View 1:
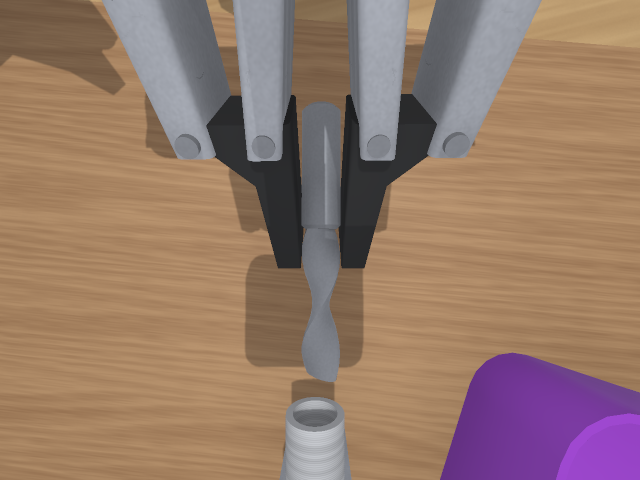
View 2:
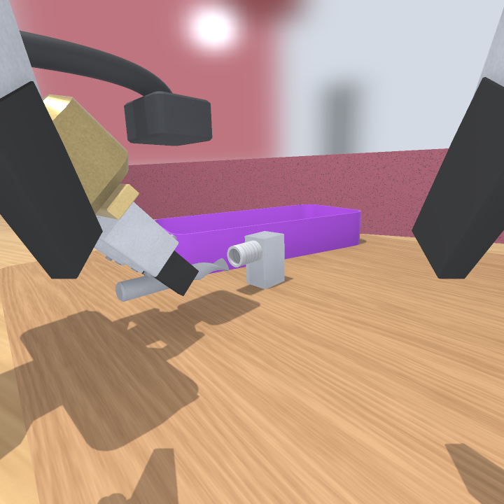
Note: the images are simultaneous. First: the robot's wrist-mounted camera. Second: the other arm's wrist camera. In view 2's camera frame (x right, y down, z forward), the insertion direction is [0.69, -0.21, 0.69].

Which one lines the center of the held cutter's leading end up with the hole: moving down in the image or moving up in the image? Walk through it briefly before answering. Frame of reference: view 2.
Leading end at (224, 264), hole at (234, 256)
Gap along the axis ≈ 9.5 mm
Pushed straight in, it lands at (233, 261)
Its miss has a component of 4.5 px down in the image
Scale that way ≈ 1.22 px/mm
Offset = 4.5 / 1.22 = 3.7 mm
Answer: up
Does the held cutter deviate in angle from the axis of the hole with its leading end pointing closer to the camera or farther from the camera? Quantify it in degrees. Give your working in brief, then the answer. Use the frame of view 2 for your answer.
If it were straight, the held cutter would be seen about 52° from end-on
It's seen about 51° from end-on
Its back end leans 52 - 51 = 1° closer to the camera, so its leading end points farther from the camera
Answer: farther, 1 degree
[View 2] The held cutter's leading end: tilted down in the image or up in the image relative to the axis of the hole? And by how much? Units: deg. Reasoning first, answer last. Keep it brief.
Leading end at (224, 264)
50 mm back along its center line: (169, 279)
If it were straight, that would be at (170, 281)
The difference has a component of 2.7 px up in the image
At about 1.45 px/mm, that's 2.7 / 1.45 = 1.9 mm
Its back end leans asin(1.9 / 50) = 2° that way, so its leading end points down in the image
Answer: down, 2 degrees
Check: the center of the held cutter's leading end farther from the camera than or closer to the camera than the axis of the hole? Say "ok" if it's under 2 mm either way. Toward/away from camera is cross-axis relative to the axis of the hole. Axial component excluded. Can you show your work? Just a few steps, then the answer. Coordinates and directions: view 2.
View 2: leading end at (224, 264), hole at (234, 256)
View 1: leading end at (320, 374), hole at (315, 412)
Let g be the gap along the axis, d the offset away from view 2's camera, and s the offset downward in view 2
s ≈ 3.7 mm
In view 2 it looks 9.3 mm out along the axis: 0.76 g + 0.65 d - 0.01 s = 9.3
In view 1 it looks 1.8 mm across the axis (right is positive): 0.94 d - 0.34 s = 1.8
Solving: g = 9.5 mm, d = 3.3 mm
Answer: farther
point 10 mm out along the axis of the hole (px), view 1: (315, 379)
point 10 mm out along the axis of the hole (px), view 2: (225, 259)
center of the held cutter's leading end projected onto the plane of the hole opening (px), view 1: (320, 404)
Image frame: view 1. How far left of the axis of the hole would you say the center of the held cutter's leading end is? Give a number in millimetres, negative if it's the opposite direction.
-1.7
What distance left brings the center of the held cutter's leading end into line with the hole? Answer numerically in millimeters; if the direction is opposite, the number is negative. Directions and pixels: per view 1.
1.7
